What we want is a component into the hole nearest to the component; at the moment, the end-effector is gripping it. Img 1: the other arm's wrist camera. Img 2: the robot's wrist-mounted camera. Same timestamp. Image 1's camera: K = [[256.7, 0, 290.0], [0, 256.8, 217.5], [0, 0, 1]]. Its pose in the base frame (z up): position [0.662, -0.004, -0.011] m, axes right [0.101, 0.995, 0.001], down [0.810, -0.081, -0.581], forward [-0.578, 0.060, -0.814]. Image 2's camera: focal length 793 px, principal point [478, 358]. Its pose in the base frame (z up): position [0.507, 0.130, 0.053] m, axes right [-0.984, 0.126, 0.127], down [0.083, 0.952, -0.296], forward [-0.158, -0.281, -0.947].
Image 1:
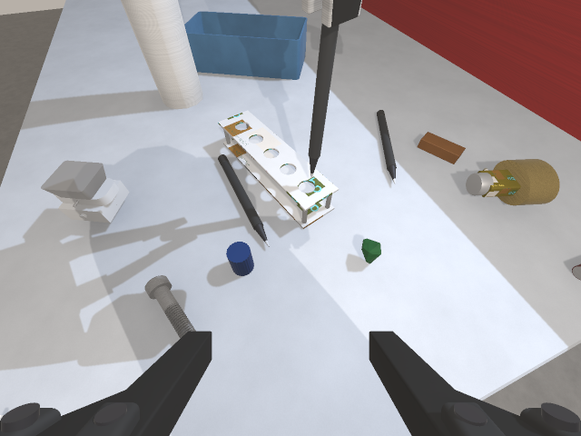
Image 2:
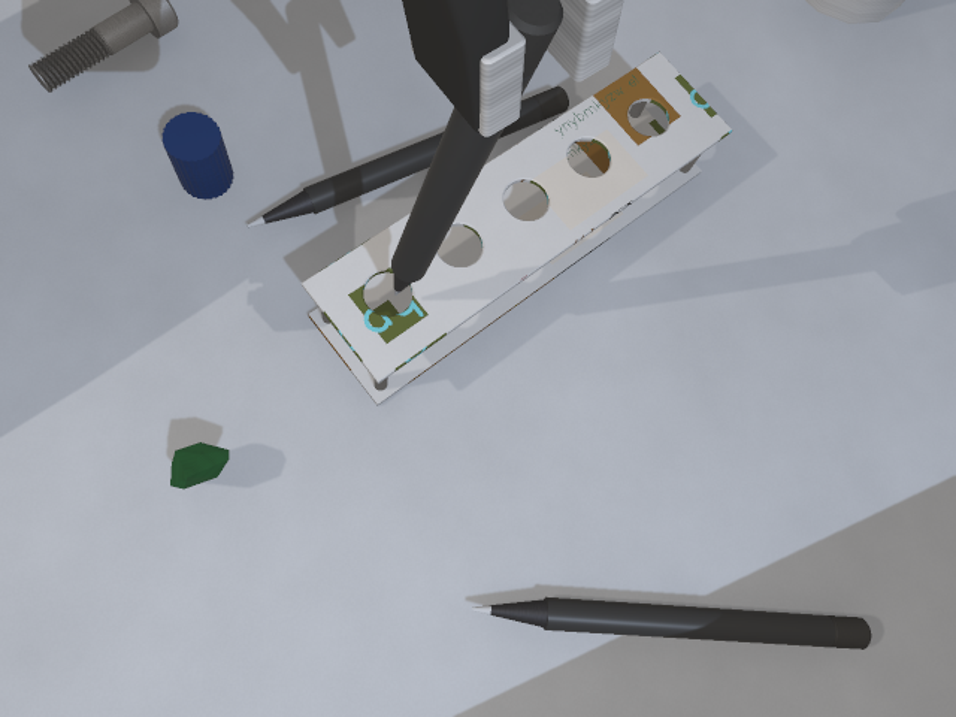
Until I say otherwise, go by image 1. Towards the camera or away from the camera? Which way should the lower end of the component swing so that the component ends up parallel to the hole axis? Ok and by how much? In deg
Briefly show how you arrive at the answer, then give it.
If it were straight, the component would be seen about 45° from end-on
It's seen about 52° from end-on
Its top leans 52 - 45 = 7° away from the camera, so its lower end points towards the camera
Answer: Away, 7°

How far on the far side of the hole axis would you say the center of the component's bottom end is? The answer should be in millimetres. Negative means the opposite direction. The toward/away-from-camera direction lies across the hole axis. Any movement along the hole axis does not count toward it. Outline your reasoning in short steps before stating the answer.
Image 1: lower end at [311, 177], hole at [306, 186]
Image 2: lower end at [395, 293], hole at [388, 292]
Let g be the gap along the axis, d the offset away from image 1's camera, and s the offset to the right in image 1
s ≈ 3.8 mm
In image 1 it looks 8.3 mm out along the axis: 0.68 g + 0.73 d - 0.01 s = 8.3
In image 2 it looks 2.5 mm across the axis (right is positive): 1.0 d - 0.07 s = 2.5
Solving: g = 9.3 mm, d = 2.8 mm
Answer: +2.8
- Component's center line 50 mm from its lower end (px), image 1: [317, 129]
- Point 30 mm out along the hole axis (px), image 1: [308, 163]
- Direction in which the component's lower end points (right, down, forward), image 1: [-0.04, 0.68, 0.73]
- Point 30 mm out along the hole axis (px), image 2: [390, 255]
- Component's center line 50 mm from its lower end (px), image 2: [425, 231]
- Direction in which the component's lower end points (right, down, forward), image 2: [-0.25, 0.26, 0.93]
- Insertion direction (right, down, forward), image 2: [-0.13, 0.30, 0.95]
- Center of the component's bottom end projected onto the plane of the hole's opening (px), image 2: [394, 304]
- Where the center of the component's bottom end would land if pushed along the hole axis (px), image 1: [310, 184]

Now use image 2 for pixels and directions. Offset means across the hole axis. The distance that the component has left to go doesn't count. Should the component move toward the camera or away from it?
away
